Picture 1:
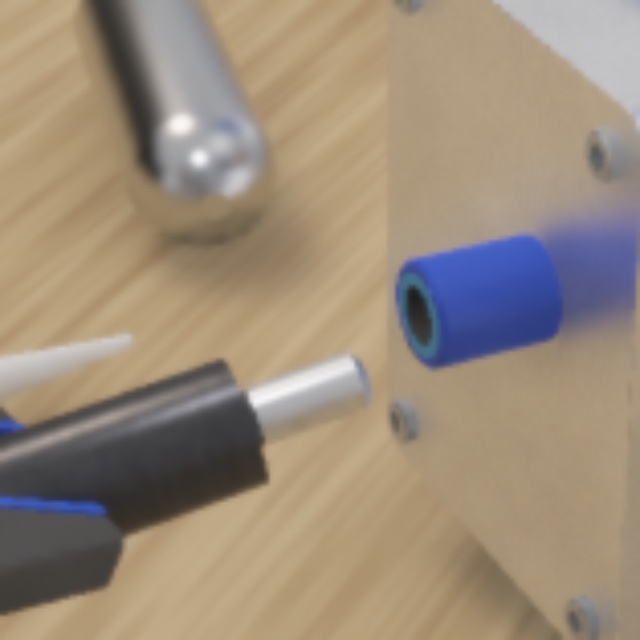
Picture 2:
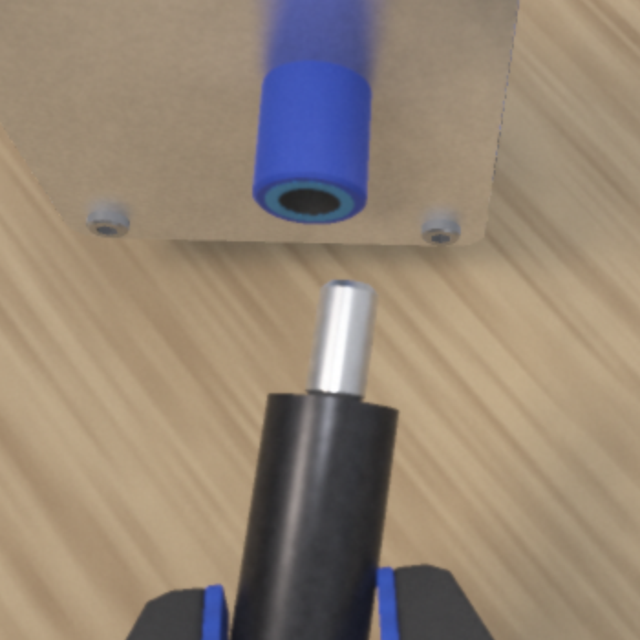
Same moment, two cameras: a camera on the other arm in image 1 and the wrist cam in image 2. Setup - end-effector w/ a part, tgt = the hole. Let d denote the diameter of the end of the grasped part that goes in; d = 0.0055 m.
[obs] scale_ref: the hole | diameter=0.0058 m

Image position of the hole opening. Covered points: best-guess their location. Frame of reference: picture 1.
(418, 315)
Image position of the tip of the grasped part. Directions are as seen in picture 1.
(364, 377)
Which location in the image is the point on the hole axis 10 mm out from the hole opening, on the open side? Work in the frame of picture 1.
(315, 340)
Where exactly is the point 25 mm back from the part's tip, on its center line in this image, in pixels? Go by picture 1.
(84, 479)
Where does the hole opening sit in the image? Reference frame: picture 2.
(309, 201)
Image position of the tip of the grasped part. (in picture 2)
(350, 284)
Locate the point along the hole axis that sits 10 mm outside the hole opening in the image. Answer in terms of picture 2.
(302, 302)
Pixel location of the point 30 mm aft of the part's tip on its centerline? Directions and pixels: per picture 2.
(302, 621)
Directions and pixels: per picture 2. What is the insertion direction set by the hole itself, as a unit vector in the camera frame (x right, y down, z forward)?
[0.00, -0.92, 0.40]
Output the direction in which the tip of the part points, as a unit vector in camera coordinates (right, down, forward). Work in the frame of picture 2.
[0.11, -0.97, 0.22]
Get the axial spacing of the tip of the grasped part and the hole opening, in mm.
7.1 mm
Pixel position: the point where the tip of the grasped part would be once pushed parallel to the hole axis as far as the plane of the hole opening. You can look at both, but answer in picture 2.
(354, 214)
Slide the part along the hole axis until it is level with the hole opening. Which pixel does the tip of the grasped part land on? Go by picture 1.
(437, 358)
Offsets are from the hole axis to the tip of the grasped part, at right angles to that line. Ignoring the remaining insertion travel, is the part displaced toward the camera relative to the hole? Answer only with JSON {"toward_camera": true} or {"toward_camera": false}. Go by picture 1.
{"toward_camera": true}
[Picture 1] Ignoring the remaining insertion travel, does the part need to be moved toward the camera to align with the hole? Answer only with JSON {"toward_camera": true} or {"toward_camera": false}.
{"toward_camera": false}
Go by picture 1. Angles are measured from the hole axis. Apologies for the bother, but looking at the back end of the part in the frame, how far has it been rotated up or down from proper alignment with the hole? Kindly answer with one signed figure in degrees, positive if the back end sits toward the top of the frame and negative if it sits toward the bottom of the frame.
-6°
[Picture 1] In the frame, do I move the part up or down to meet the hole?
up
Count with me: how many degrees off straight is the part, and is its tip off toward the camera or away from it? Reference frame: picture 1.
11 degrees, toward the camera.
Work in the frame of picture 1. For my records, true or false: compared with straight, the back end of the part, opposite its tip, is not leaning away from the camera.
False
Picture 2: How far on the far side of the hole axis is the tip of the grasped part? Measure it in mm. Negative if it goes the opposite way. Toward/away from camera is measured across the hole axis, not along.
2.1
